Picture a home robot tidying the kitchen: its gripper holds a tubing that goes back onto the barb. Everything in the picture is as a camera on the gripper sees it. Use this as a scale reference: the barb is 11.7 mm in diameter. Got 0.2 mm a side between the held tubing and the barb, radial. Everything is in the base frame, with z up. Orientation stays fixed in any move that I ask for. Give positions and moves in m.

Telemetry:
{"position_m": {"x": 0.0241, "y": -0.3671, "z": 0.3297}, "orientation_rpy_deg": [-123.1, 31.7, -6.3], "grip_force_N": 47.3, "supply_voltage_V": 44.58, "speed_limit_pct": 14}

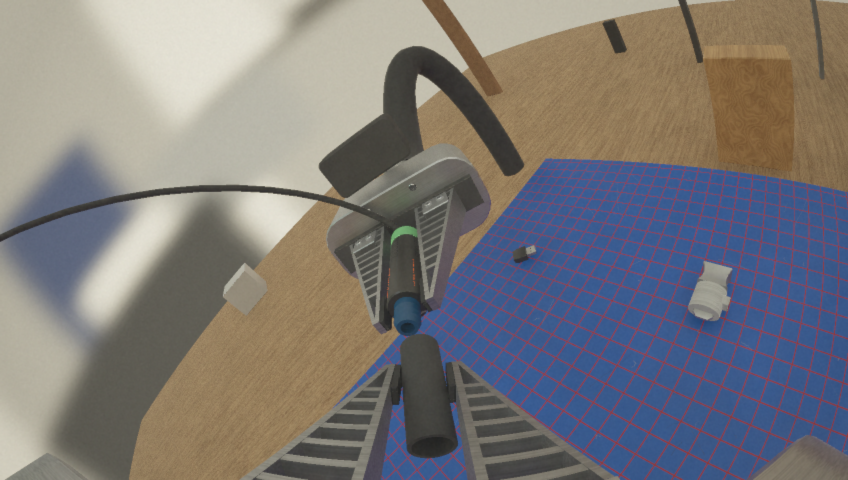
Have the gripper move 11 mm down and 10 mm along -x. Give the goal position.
{"x": 0.0141, "y": -0.3671, "z": 0.3187}
